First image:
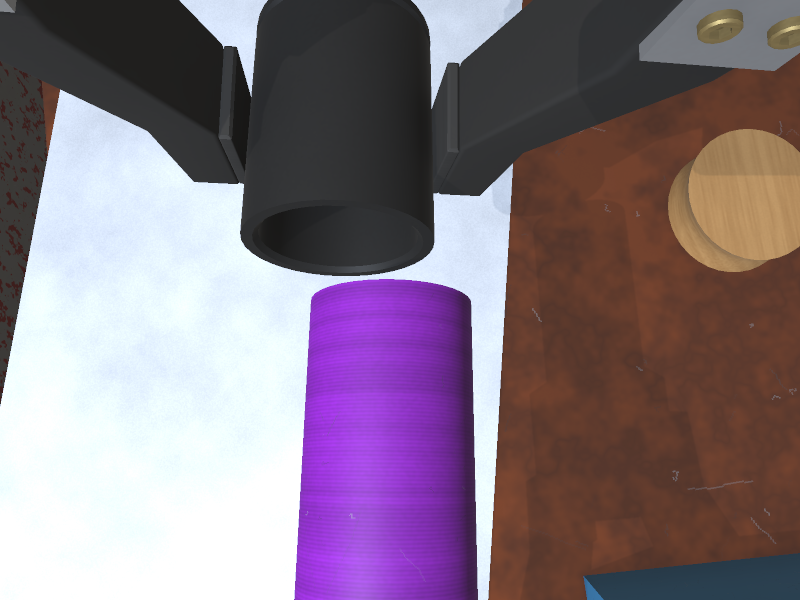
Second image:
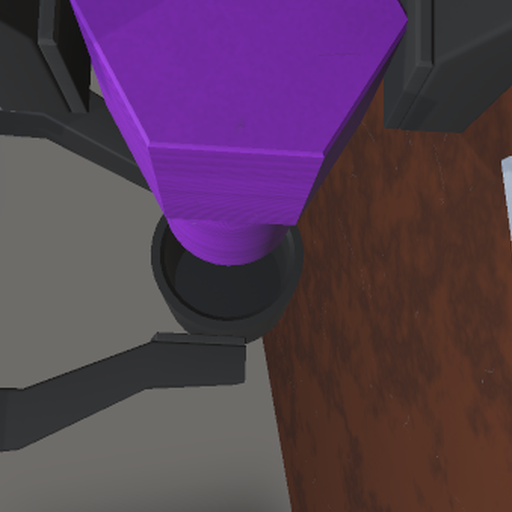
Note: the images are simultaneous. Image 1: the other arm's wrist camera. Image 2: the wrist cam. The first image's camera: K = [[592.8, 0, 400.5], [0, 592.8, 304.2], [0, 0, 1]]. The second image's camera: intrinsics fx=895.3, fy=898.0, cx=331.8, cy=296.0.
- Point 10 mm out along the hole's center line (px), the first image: (337, 292)
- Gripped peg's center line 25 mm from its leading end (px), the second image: (231, 173)
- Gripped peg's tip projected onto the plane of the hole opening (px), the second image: (230, 213)
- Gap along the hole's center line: 12.1 mm

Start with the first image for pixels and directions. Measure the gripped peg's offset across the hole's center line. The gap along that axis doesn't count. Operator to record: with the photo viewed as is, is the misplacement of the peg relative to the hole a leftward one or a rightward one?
Rightward
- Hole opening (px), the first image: (338, 243)
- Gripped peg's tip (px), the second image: (230, 201)

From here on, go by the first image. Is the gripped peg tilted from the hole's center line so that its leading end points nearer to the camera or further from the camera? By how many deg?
1 deg nearer

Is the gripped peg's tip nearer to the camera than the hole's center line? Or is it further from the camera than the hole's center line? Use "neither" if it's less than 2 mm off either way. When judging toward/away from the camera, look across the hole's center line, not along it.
neither

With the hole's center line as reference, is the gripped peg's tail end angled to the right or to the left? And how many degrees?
1 deg left
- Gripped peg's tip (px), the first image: (391, 304)
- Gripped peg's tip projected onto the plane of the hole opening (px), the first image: (391, 246)
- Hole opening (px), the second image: (227, 254)
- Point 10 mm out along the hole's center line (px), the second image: (227, 246)
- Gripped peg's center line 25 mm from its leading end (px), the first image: (389, 437)
